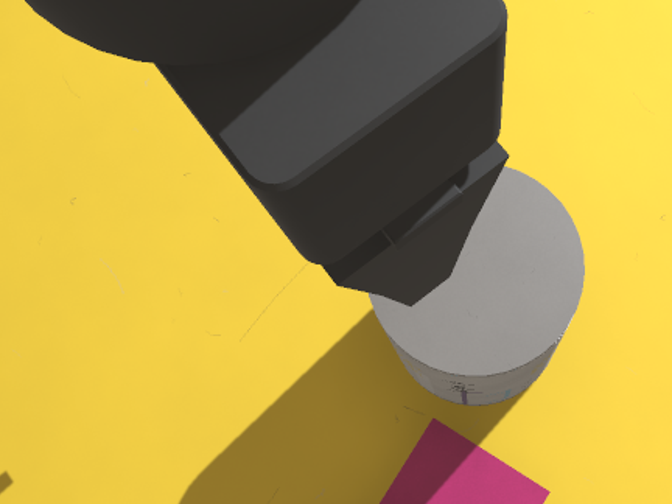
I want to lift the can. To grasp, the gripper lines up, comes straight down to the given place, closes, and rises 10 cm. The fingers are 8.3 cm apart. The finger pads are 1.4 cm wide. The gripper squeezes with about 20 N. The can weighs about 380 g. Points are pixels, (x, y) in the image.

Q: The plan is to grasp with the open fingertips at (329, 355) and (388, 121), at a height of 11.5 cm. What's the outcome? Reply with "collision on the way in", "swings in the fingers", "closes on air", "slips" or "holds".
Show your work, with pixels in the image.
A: Way in: clear.
Between the pads: nothing. They close 0.5 cm short of it.
Answer: closes on air
